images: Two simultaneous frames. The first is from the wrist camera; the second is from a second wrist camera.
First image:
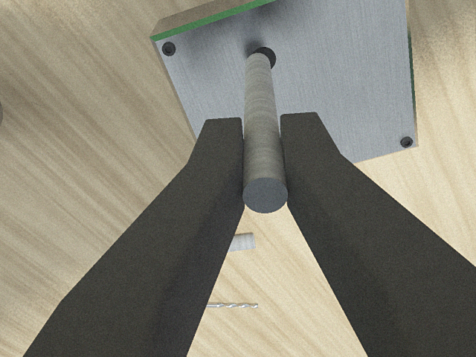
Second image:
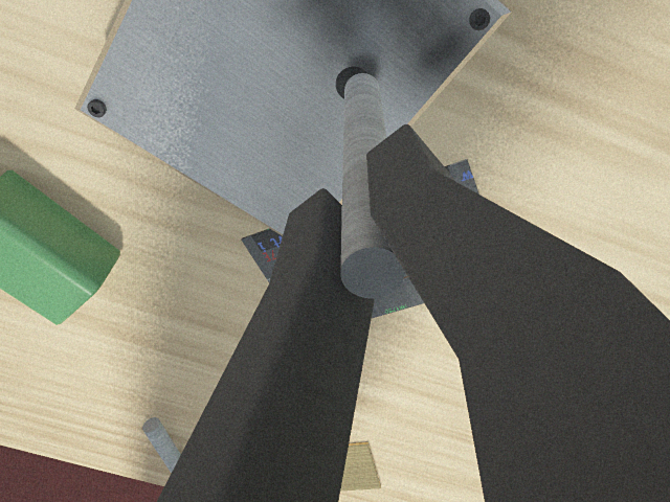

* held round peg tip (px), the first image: (257, 65)
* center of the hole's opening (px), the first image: (263, 59)
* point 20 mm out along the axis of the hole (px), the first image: (268, 79)
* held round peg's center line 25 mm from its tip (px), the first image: (259, 93)
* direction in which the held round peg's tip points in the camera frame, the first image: [0.02, -0.57, 0.82]
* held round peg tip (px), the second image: (362, 91)
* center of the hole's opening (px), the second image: (353, 84)
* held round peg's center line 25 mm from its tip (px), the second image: (364, 130)
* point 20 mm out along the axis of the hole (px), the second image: (350, 114)
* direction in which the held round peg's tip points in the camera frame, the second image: [0.02, -0.57, 0.82]
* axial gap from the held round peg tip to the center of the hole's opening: 7.8 mm
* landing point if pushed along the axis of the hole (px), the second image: (362, 80)
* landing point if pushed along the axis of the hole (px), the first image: (256, 58)

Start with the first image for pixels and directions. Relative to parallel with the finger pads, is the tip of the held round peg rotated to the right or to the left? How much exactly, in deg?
0.0°

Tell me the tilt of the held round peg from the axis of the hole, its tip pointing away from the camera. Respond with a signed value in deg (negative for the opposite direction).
0.7

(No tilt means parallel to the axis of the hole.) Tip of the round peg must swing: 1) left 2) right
1

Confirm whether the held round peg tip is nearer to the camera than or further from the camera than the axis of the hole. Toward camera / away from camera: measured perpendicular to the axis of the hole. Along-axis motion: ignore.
nearer

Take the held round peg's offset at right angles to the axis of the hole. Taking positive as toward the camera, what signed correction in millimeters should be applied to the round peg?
-1.1 mm

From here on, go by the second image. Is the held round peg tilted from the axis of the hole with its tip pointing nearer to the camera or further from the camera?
further

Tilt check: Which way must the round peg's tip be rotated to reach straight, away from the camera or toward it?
The tip must be rotated 1.6° toward the camera.
